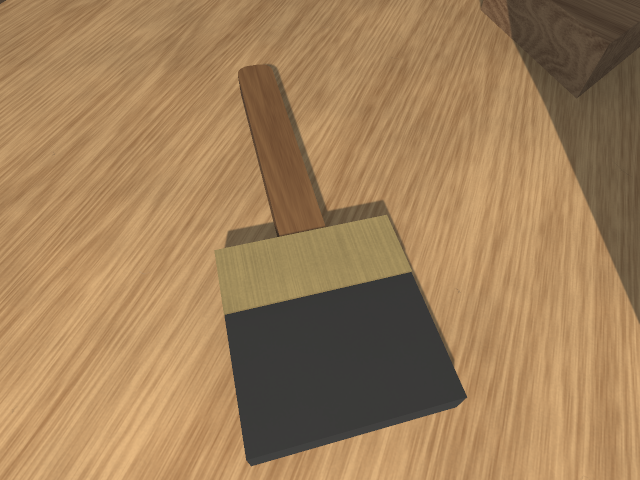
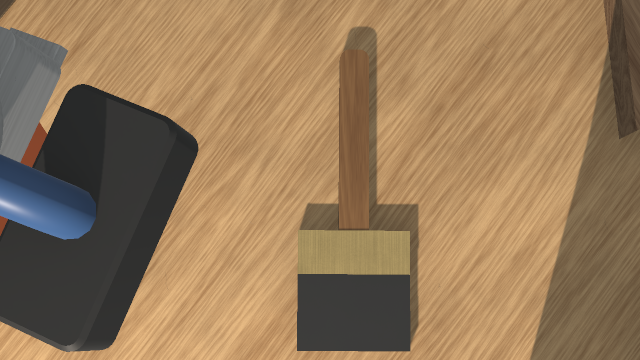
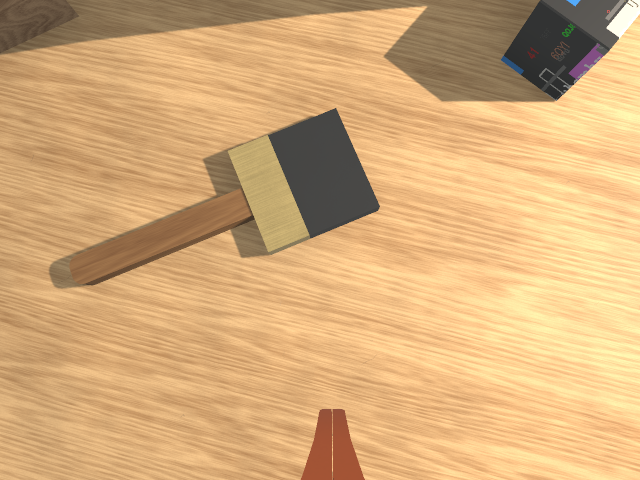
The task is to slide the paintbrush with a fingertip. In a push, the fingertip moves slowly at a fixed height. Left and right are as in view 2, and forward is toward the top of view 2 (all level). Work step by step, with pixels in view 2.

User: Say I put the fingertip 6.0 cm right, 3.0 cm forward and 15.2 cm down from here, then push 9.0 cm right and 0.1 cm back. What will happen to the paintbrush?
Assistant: Center of mass: (353, 239)
Path: (279, 197) to (427, 198)
Looking along the push, its line passes 2.5 cm left of the center of mass.
Pushing on the left turns it clockwise.
Answer: It slides, and turns clockwise by about 40° (seen from above).
